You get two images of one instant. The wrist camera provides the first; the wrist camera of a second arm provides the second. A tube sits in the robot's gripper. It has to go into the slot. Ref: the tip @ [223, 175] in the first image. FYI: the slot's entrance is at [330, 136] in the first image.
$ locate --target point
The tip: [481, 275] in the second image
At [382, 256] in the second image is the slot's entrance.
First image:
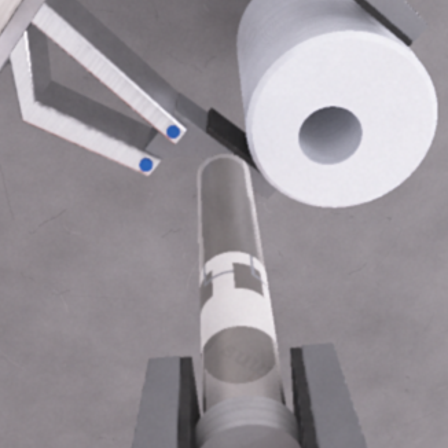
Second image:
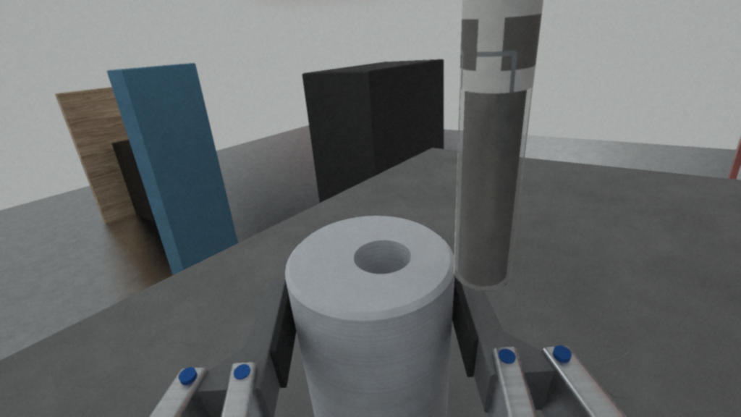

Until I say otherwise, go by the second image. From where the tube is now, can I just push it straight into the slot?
No. Shift the tube 31.1 mm left and 14.5 mm away from the camera. Then push it straight in.
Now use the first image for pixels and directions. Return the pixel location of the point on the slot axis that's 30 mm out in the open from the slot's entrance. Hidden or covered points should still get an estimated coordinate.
[346, 183]
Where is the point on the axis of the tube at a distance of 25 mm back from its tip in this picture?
[227, 217]
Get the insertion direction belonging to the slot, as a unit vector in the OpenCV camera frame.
[-0.04, -0.51, 0.86]
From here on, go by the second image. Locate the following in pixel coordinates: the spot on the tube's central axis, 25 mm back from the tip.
[487, 198]
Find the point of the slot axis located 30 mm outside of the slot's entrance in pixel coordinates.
[377, 175]
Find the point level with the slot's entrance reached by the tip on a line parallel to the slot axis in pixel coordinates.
[480, 287]
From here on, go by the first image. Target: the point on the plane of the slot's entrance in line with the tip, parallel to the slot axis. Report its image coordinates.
[223, 167]
